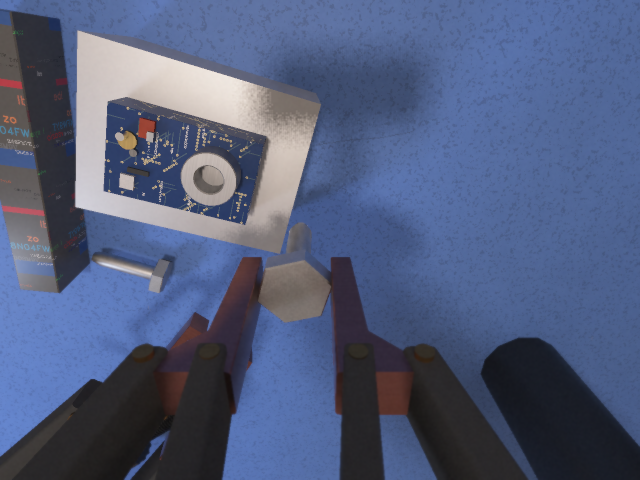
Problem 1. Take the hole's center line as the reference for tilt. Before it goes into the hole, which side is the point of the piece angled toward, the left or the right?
It's angled toward the right.
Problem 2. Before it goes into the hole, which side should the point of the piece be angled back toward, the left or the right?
It should be angled back toward the left.
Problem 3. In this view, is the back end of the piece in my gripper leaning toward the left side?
Yes
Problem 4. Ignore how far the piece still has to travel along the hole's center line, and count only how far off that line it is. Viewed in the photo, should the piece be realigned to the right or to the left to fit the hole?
Left
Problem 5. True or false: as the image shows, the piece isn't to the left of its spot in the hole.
True
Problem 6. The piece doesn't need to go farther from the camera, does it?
No, it doesn't.
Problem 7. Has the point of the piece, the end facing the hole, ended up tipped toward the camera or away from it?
Toward the camera
